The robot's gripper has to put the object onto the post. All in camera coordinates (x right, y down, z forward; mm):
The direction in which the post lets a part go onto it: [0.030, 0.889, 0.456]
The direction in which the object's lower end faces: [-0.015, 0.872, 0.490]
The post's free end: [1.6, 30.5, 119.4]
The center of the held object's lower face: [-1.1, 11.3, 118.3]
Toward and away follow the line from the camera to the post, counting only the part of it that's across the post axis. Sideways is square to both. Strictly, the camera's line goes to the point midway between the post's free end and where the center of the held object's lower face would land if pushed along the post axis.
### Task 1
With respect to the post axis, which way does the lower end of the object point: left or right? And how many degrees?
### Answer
Left, 2.5 degrees

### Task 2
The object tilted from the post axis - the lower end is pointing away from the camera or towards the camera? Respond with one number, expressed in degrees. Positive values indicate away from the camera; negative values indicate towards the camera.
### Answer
+2.2

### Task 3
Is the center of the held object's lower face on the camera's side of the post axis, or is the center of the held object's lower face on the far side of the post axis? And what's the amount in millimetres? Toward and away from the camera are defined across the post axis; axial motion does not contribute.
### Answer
Far side, 8 mm

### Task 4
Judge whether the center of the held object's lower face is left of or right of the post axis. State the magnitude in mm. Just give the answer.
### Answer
Left, 2 mm
